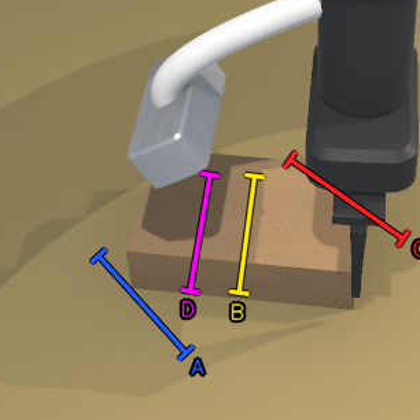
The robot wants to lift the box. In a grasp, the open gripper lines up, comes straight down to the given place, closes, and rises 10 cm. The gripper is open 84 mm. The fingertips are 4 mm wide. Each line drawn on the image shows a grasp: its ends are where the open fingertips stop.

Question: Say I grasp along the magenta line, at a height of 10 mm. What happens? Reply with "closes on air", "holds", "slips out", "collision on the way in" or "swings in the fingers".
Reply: holds
